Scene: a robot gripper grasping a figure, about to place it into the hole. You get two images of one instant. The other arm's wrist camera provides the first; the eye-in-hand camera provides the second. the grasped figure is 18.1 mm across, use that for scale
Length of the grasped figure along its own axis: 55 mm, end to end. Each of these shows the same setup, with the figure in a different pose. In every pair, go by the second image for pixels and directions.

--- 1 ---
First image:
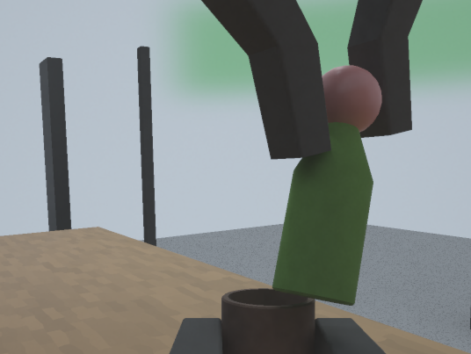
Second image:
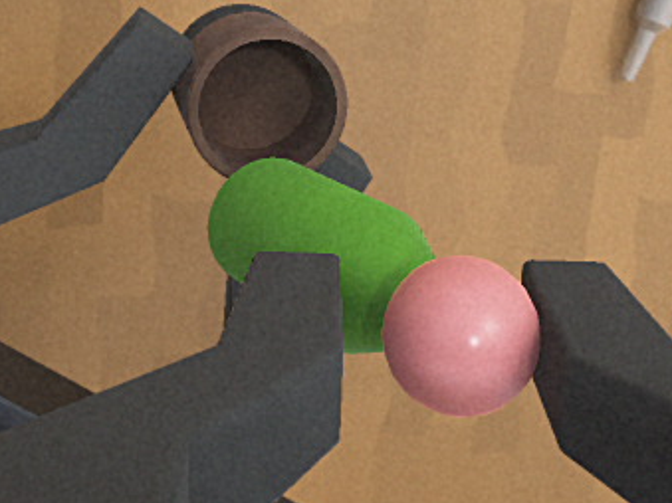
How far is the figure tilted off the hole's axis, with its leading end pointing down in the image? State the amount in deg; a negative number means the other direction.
2
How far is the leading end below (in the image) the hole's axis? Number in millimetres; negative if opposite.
15.5
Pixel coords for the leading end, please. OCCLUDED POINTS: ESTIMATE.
(266, 220)
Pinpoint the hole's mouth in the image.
(268, 108)
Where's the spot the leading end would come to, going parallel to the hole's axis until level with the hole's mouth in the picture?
(263, 214)

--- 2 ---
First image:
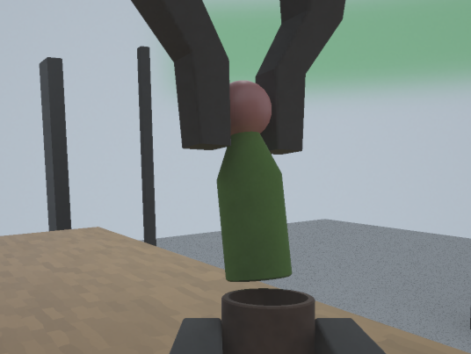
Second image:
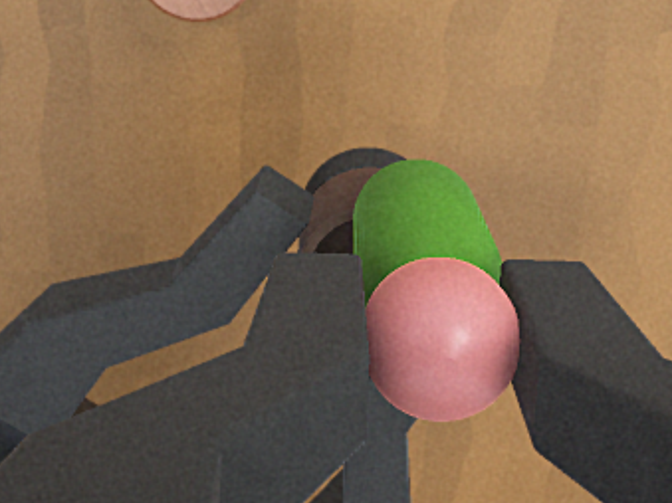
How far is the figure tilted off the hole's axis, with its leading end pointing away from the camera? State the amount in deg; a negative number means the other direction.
7
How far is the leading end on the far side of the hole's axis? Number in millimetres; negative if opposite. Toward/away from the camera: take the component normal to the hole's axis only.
-9.4
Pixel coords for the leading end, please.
(415, 219)
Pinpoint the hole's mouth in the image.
(373, 278)
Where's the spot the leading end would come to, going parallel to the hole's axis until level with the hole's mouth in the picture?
(414, 212)

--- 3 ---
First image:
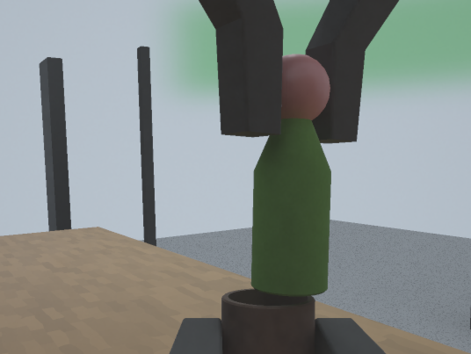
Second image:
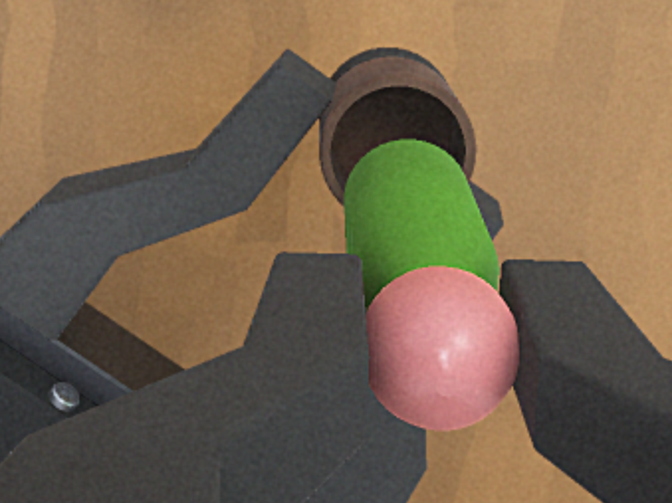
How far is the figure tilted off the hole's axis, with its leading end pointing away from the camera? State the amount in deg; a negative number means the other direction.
-2
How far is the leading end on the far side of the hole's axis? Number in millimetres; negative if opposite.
6.2
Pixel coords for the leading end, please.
(406, 199)
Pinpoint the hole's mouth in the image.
(397, 152)
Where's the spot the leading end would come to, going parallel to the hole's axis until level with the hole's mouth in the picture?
(404, 193)

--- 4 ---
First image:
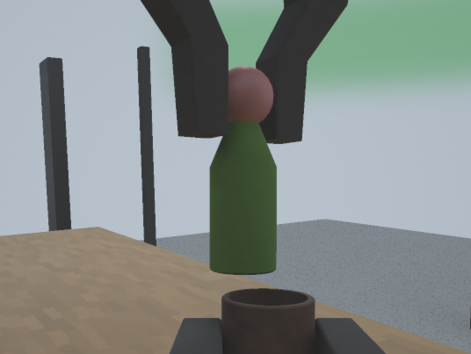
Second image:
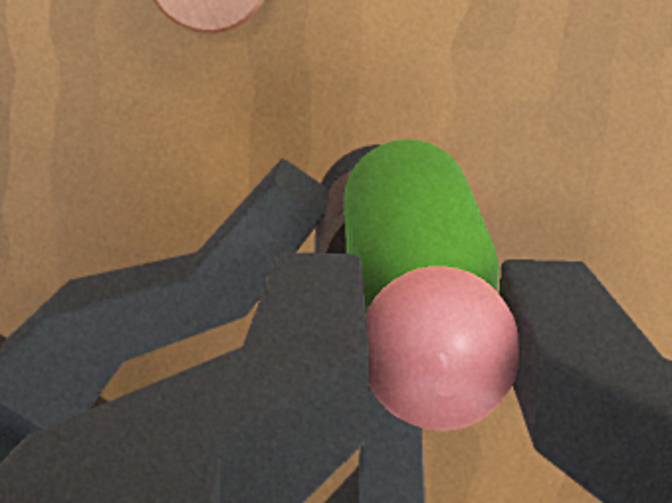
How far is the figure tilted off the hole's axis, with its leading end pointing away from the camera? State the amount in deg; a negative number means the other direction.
0
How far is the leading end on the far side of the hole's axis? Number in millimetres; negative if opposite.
-11.9
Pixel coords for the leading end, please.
(406, 199)
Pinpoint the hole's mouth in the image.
(389, 267)
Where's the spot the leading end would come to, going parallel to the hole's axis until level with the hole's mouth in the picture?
(404, 188)

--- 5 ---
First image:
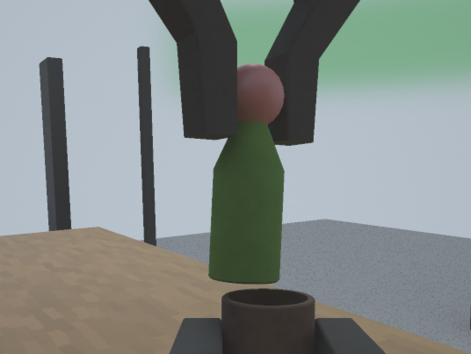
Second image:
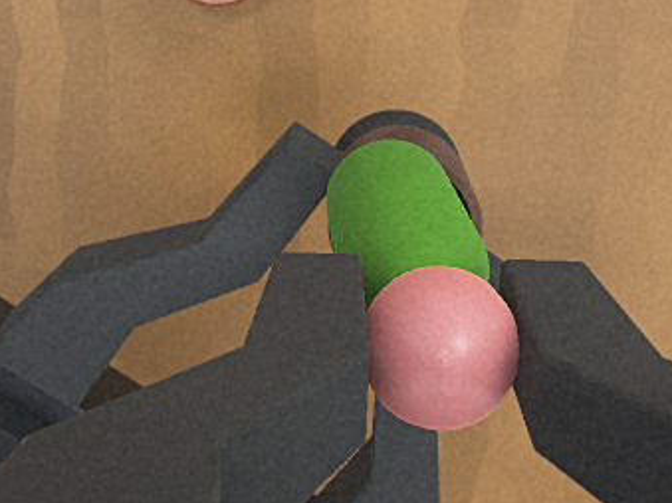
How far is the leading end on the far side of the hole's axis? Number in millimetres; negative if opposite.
-6.4
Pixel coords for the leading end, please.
(388, 199)
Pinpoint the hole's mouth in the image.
(405, 229)
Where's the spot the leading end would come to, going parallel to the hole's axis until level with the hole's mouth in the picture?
(386, 190)
